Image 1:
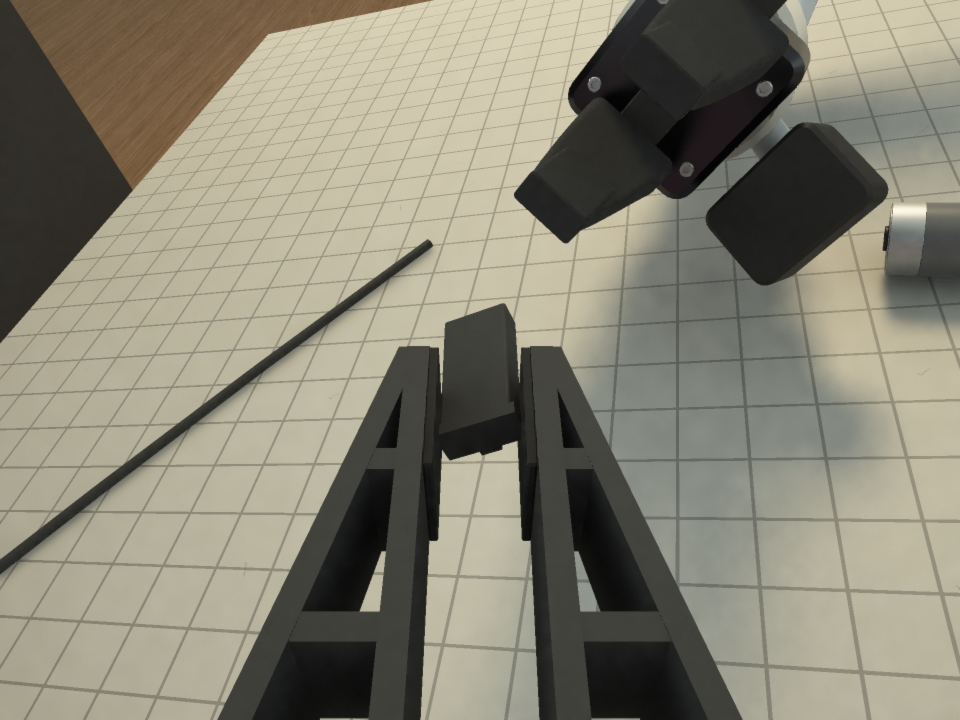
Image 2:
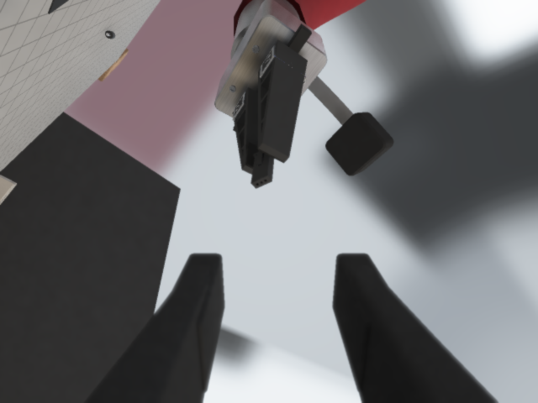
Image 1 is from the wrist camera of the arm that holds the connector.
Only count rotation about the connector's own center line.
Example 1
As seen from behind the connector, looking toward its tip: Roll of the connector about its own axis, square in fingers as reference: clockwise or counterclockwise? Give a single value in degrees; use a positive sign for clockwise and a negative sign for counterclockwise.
-23
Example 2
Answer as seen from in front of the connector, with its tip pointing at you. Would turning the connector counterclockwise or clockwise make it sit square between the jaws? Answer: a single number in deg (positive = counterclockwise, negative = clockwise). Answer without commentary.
23
